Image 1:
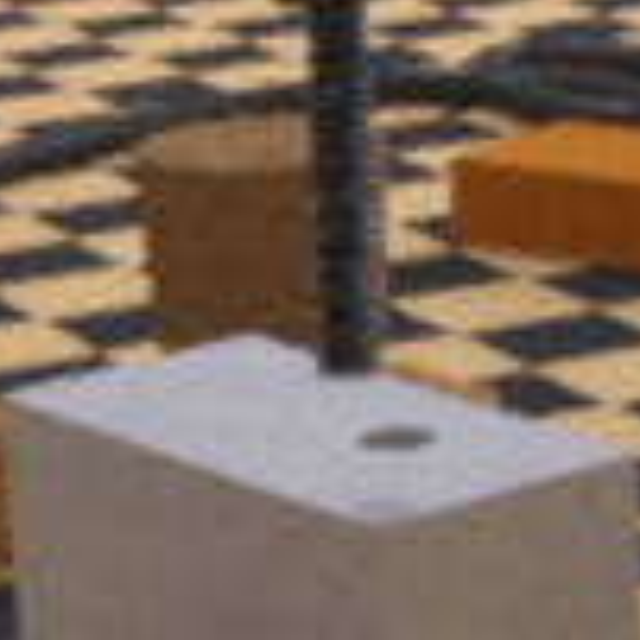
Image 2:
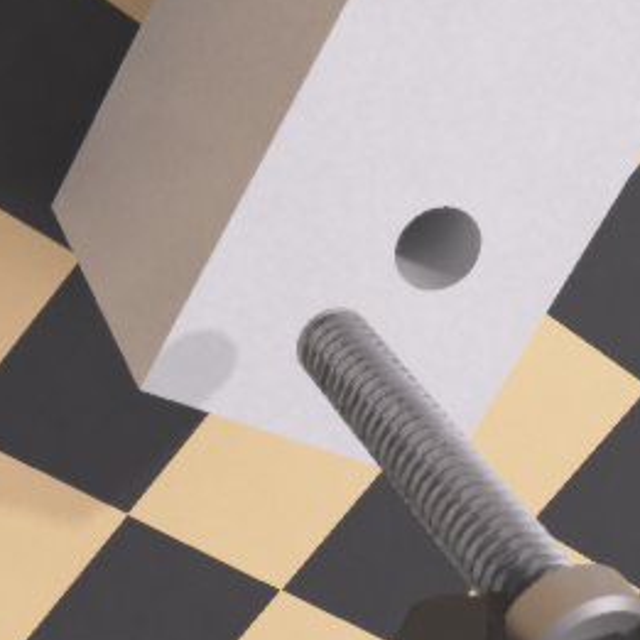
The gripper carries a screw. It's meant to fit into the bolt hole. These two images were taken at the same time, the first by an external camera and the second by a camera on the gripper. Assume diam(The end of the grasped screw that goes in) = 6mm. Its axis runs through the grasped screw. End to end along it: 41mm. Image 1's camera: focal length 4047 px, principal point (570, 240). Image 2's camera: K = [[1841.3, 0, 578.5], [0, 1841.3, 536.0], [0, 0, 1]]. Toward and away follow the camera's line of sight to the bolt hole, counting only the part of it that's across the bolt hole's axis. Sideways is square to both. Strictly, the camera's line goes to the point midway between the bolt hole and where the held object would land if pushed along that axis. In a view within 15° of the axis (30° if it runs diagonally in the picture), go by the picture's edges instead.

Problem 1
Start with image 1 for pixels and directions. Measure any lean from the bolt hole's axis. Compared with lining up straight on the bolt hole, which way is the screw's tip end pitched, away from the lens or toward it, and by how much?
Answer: Toward the lens, 3°
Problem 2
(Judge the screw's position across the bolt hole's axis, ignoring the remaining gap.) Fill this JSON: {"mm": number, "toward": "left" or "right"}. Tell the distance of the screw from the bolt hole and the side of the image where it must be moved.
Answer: {"mm": 3.9, "toward": "right"}
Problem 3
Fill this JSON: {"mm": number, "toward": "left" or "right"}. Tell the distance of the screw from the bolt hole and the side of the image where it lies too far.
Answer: {"mm": 3.9, "toward": "left"}
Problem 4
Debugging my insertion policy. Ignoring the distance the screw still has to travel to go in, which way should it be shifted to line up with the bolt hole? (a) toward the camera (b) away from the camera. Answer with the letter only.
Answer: b
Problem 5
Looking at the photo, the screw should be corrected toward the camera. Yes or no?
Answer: No
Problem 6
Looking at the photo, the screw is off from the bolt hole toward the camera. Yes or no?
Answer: Yes
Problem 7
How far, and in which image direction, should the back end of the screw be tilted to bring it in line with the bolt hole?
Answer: 2° to the left
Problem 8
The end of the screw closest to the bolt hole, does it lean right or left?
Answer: It leans left.
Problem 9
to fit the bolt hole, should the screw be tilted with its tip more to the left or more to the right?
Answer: right
